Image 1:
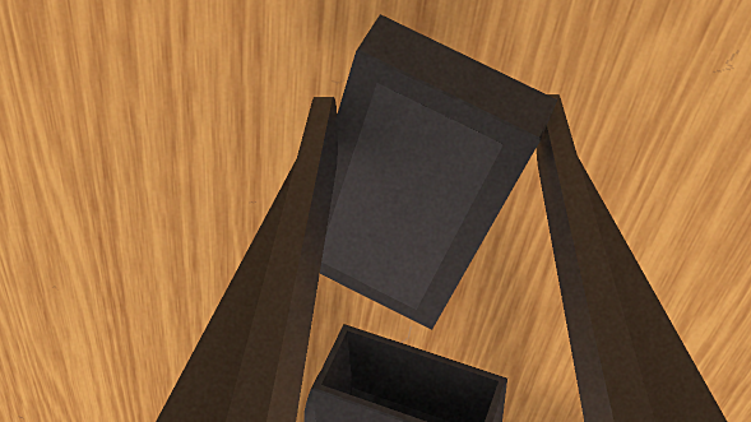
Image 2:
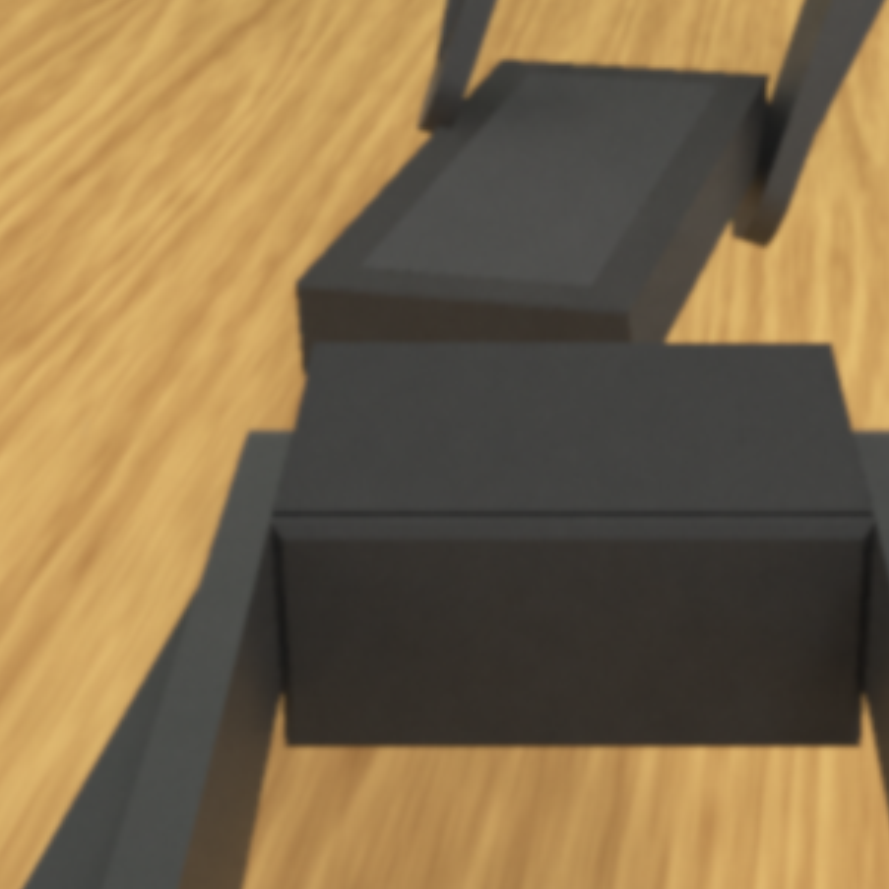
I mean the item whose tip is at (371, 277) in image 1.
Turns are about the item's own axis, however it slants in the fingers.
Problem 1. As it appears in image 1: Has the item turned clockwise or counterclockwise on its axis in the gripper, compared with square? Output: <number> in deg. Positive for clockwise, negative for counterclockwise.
23

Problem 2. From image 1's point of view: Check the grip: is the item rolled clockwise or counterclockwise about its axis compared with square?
clockwise

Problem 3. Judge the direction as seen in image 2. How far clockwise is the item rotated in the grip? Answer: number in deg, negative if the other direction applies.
-23
